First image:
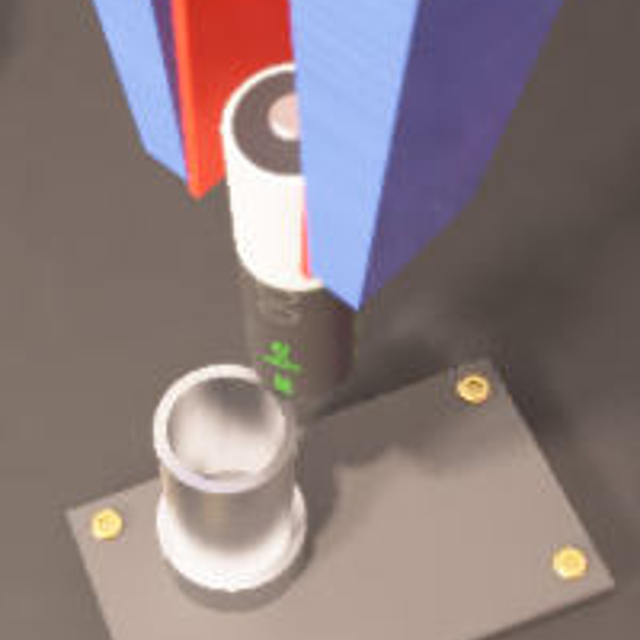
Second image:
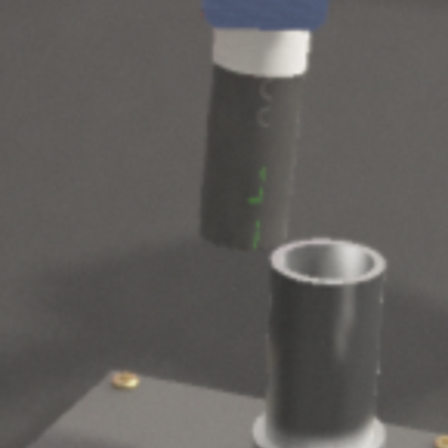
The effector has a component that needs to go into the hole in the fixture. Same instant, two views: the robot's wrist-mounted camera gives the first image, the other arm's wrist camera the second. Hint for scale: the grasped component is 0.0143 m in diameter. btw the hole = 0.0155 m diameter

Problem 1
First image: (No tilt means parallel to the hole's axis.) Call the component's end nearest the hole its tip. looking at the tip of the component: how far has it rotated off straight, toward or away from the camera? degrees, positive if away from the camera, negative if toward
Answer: +2.8°

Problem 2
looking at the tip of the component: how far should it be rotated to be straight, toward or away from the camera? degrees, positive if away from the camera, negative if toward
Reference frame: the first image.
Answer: -2.8°

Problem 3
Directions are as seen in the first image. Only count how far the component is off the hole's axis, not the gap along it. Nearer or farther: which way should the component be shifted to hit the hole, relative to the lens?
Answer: Nearer

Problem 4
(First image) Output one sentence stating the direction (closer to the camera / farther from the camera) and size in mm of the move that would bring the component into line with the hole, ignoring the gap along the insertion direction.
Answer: Move it 9.5 mm closer to the camera.

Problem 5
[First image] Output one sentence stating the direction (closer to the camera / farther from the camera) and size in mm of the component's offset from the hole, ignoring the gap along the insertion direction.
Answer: The component is 9.5 mm farther from the camera.

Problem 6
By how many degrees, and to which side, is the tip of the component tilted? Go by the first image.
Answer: 2.2° to the right

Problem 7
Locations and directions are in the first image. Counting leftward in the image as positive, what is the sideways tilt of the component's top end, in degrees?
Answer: 2.2°

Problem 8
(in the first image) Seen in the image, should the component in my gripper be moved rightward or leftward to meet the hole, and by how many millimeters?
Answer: Leftward, 10.5 mm

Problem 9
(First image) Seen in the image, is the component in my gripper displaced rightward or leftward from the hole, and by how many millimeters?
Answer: Rightward, 10.5 mm
